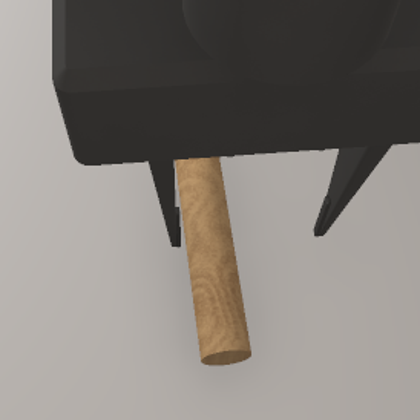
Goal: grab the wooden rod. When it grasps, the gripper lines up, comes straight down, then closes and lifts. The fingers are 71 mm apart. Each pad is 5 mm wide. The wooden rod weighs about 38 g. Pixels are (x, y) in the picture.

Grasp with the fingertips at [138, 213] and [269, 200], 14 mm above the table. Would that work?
Yes
